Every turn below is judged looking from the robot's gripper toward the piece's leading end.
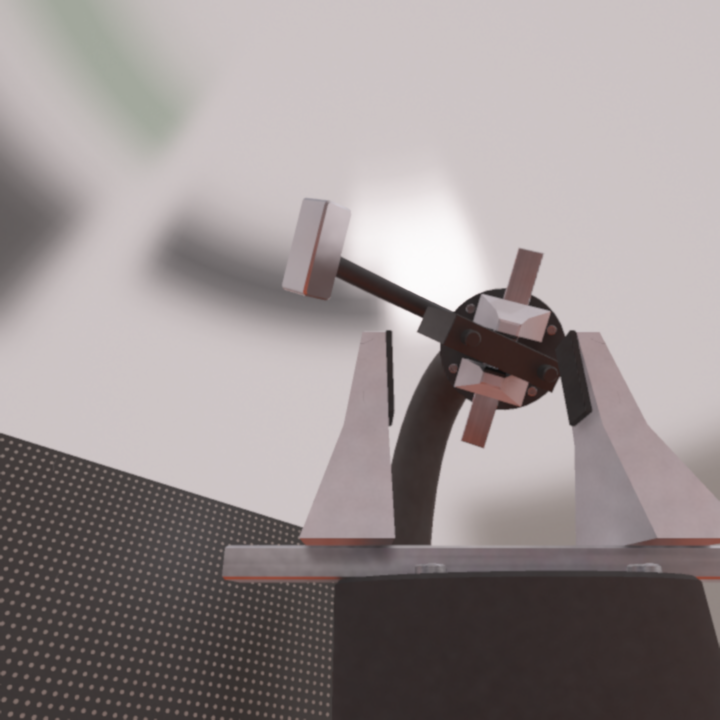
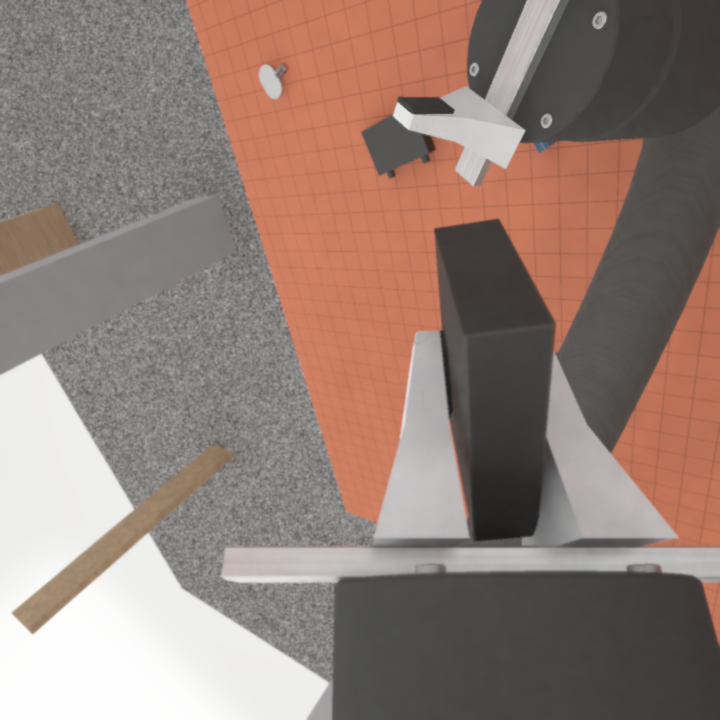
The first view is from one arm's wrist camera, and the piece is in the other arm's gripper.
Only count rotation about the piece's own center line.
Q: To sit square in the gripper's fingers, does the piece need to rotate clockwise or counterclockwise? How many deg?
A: clockwise, 9°
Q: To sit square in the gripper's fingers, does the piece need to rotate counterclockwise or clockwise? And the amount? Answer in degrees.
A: clockwise, 9°
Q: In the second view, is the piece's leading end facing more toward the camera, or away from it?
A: away
